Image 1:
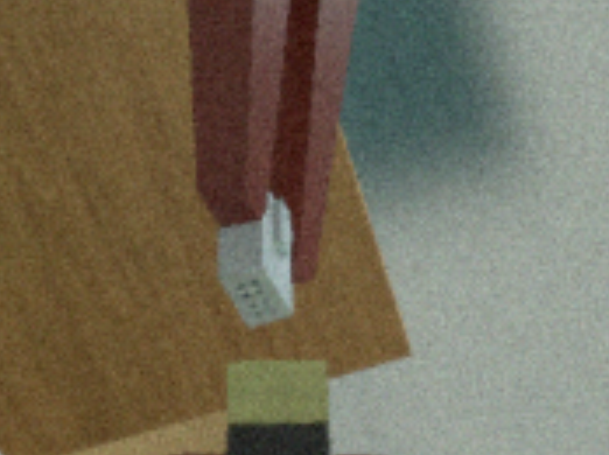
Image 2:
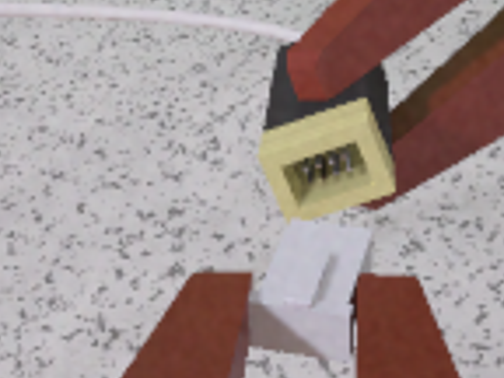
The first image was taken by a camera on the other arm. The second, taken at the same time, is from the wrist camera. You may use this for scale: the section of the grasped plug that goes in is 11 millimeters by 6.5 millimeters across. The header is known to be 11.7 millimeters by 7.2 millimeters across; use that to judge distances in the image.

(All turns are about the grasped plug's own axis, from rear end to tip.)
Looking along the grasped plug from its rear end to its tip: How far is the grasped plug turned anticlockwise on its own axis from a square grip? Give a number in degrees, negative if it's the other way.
0.5
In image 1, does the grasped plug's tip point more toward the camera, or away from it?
Toward
